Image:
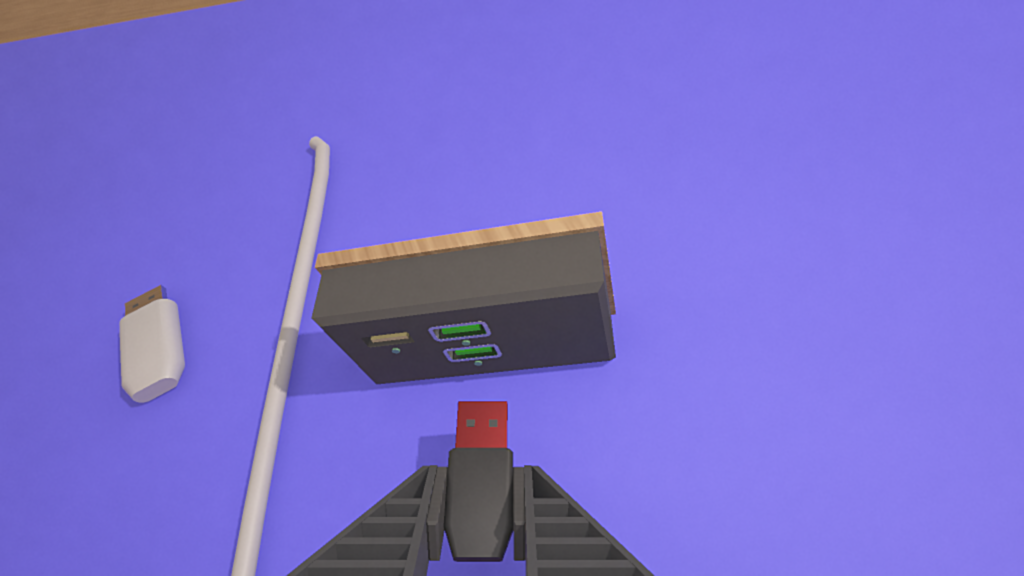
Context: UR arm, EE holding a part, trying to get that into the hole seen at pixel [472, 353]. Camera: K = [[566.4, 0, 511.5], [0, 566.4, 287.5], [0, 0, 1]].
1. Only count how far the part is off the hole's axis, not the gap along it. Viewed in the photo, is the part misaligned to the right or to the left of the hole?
Right

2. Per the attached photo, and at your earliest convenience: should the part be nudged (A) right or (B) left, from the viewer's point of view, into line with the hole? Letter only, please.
B

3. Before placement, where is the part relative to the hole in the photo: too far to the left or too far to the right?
It's too far to the right.

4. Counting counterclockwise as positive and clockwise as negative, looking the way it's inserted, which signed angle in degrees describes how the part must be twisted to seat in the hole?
12.7°

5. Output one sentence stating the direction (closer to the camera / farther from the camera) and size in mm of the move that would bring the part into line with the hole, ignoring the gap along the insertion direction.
Move it 2.5 mm farther from the camera.

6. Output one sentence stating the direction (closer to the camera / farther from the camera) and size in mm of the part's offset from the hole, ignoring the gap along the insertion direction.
The part is 2.5 mm closer to the camera.
